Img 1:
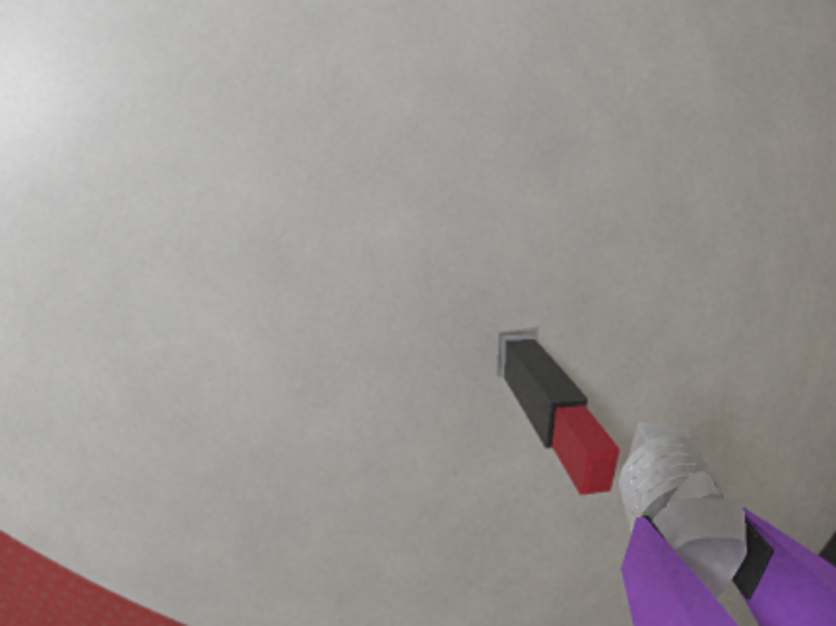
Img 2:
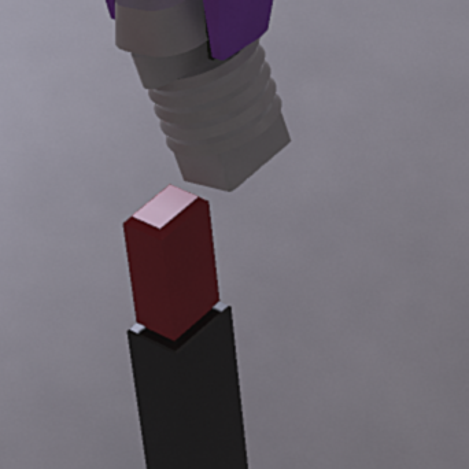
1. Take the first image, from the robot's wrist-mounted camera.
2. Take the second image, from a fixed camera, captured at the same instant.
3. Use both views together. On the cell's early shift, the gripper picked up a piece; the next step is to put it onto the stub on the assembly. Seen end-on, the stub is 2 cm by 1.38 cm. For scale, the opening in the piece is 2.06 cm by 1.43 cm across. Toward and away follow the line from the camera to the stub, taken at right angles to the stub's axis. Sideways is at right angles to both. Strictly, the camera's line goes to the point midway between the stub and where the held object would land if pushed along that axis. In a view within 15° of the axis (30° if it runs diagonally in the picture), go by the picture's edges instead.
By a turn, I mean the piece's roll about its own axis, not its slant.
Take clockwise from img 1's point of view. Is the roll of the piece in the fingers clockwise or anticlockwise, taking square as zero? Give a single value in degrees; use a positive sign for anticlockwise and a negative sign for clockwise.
0
